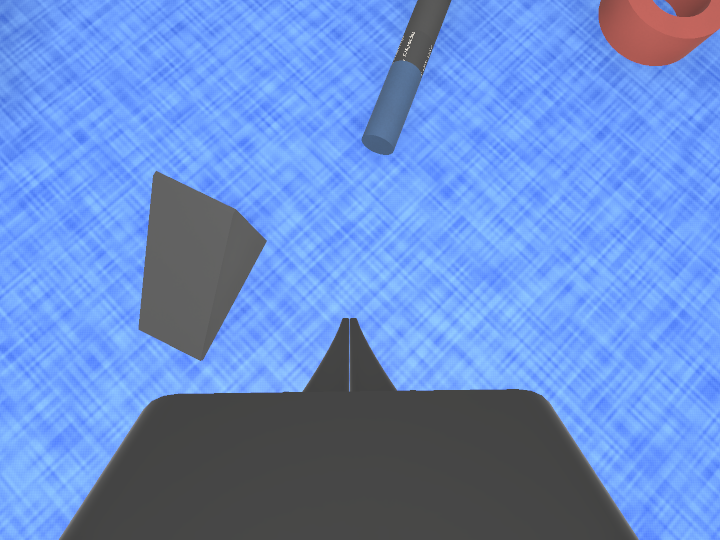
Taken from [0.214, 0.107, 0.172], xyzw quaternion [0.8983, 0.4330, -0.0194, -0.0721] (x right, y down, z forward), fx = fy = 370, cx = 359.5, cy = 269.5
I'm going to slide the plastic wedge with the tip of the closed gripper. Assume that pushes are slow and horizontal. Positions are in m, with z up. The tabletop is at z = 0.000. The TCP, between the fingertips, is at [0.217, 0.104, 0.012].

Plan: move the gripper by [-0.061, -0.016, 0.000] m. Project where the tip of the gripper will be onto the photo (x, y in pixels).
[234, 246]

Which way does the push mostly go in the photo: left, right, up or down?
left

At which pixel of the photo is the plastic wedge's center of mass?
[201, 260]

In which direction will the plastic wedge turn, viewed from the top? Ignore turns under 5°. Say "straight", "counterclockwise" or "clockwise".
counterclockwise
